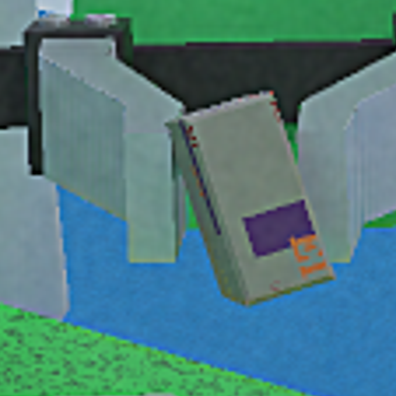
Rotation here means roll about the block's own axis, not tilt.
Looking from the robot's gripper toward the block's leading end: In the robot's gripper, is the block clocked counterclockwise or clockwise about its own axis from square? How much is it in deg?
Clockwise, 17 degrees
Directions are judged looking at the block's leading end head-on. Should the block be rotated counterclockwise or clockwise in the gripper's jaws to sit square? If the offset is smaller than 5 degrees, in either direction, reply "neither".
Clockwise
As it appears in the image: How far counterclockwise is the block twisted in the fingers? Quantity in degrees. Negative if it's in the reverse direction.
17
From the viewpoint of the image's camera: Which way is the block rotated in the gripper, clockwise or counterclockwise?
Counterclockwise
